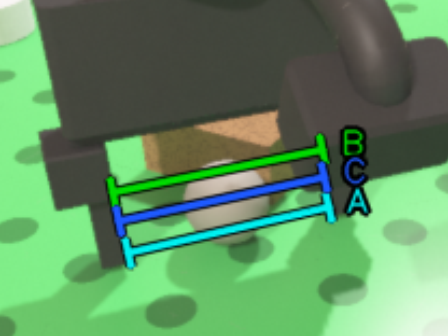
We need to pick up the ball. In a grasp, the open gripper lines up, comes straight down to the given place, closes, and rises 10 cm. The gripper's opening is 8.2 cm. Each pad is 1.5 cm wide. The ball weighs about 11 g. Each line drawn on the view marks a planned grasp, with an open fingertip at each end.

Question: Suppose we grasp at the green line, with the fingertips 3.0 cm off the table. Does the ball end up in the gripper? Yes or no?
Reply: No
